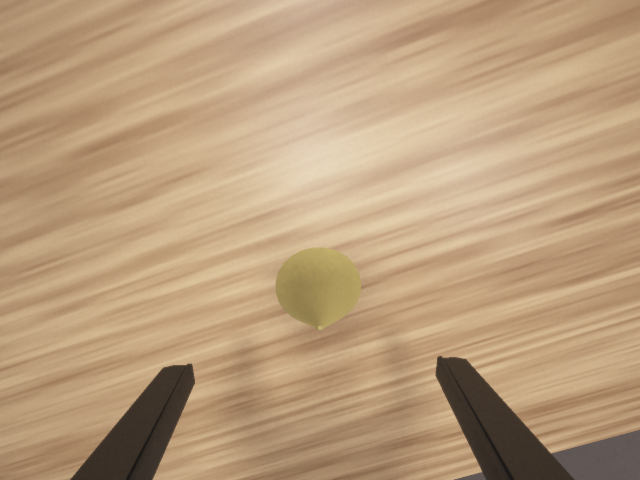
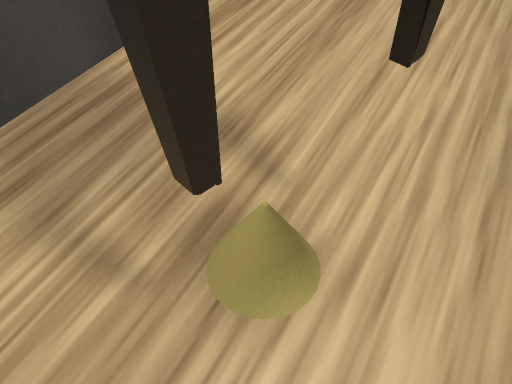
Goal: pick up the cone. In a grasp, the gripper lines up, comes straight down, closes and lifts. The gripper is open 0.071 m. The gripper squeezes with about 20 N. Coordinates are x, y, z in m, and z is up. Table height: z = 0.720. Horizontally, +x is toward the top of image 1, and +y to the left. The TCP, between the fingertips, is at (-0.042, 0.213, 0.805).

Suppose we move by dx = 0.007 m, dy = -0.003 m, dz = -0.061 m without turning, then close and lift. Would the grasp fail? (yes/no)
yes

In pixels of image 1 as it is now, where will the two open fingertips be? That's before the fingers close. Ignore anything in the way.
(242, 266) and (398, 263)

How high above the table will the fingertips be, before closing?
0.024 m

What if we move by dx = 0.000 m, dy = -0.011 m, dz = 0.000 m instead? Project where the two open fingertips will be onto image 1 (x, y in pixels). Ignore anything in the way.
(231, 371) and (472, 364)

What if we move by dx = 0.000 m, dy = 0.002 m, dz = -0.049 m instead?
(225, 292) and (391, 288)

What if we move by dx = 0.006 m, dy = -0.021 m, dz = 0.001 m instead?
(265, 357) and (512, 350)
